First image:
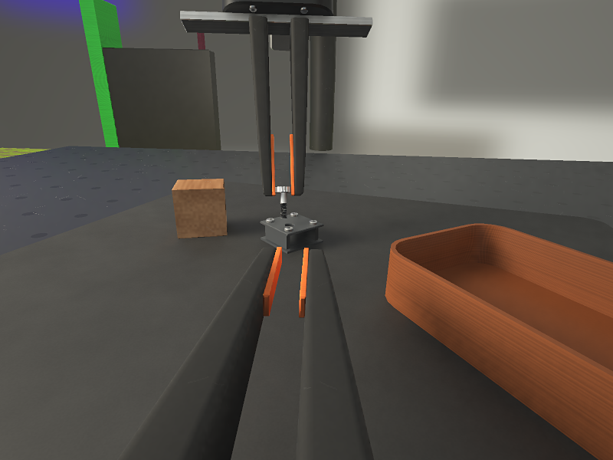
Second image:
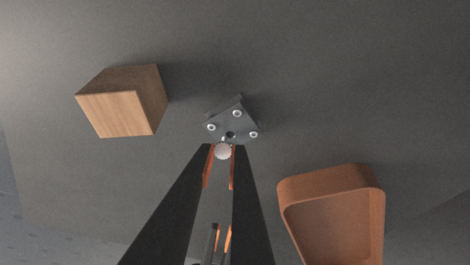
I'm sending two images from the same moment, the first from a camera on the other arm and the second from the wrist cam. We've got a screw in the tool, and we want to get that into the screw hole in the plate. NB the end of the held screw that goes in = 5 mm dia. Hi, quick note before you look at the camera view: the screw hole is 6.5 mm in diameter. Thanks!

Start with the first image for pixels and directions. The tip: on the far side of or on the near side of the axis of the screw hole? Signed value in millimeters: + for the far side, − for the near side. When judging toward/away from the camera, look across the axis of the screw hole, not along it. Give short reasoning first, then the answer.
The first image: tip at (284, 218), screw hole at (289, 225)
The second image: tip at (224, 139), screw hole at (230, 135)
Let g be the gap along the axis, d the offset away from the first image's camera, and s the offset to the right in the first image
s ≈ -4.0 mm
In the first image it looks 4.7 mm out along the axis: 0.94 g + 0.34 d = 4.7
In the second image it looks 3.3 mm out along the axis: 0.64 g - 0.77 d + 0.01 s = 3.3
Solving: g = 5.1 mm, d = -0.1 mm
=> -0.1
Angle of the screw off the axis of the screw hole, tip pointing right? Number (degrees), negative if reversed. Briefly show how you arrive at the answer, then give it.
Tip at (284, 218)
20 mm back along its center line: (283, 190)
If it were straight, that would be at (283, 191)
The difference has a component of 0.7 px left
At about 1.42 px/mm, that's 0.7 / 1.42 = 0.5 mm
Its rear end leans asin(0.5 / 20) = 1° that way, so its tip points right
=> 1
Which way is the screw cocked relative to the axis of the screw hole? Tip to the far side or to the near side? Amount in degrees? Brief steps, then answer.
If it were straight, the screw would be seen about 71° from end-on
It's seen about 91° from end-on
Its rear end leans 91 - 71 = 20° to the far side, so its tip points to the near side
=> Near side, 20°
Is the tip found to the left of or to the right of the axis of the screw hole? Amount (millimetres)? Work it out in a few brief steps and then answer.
Tip at (284, 218), screw hole at (289, 225)
Gap along the axis ≈ 5.0 mm
Pushed straight in, it lands at (284, 225)
Its miss has a component of 5.6 px left
Scale that way ≈ 1.39 px/mm
Offset = 5.6 / 1.39 = 4.0 mm
=> Left, 4.0 mm
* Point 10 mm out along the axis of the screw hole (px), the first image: (289, 211)
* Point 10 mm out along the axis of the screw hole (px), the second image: (230, 143)
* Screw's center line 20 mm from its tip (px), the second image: (222, 149)
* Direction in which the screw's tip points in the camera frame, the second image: [0.02, -0.32, 0.95]
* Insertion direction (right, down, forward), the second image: [0.02, -0.63, 0.78]
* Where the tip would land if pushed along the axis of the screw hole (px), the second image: (225, 134)
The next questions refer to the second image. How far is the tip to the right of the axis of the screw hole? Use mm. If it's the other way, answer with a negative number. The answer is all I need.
-4.0
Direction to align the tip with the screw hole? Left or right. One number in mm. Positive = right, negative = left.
4.0
